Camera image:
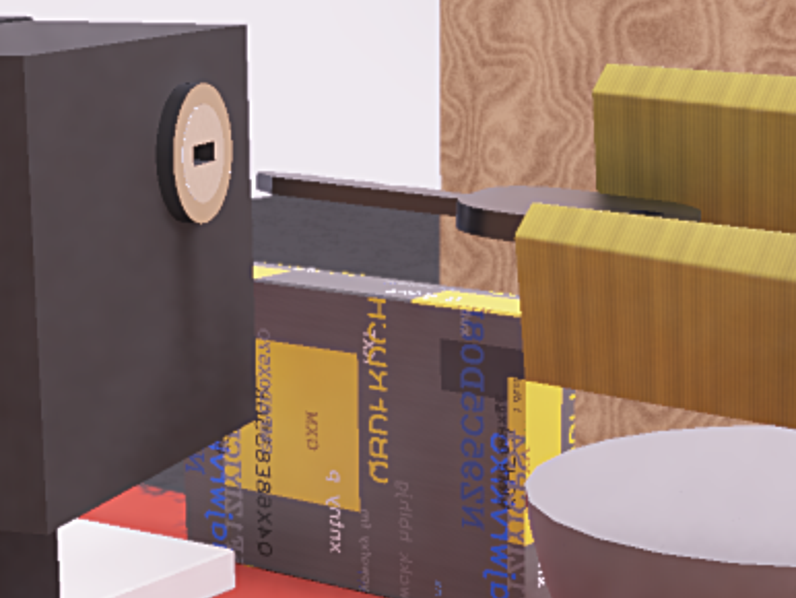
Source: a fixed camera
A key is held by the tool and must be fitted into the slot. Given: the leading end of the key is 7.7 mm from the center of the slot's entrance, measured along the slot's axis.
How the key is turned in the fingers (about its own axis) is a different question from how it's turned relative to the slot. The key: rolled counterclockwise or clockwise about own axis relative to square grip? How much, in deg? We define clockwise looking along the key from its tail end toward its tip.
27° clockwise
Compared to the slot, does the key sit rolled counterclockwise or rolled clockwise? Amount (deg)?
1° clockwise
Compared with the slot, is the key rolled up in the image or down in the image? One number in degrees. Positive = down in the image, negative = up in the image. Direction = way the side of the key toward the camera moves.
-1
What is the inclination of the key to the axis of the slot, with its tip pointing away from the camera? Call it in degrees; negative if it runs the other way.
0
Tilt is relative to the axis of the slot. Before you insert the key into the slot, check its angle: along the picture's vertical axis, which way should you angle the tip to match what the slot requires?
Down
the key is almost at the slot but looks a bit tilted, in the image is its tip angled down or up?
its tip is angled up.
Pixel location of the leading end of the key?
(258, 180)
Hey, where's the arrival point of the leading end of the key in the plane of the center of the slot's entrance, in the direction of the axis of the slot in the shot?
(201, 177)
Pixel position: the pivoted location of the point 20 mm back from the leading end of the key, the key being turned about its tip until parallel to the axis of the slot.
(413, 186)
